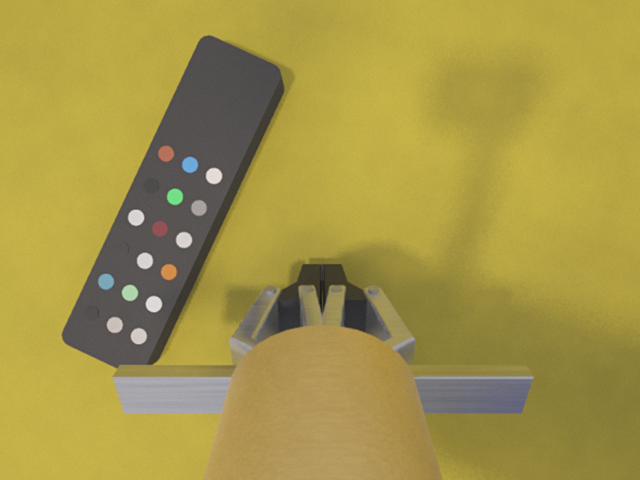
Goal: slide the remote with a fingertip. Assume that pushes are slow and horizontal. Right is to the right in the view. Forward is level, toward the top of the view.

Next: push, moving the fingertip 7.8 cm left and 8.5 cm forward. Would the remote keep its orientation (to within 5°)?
No.
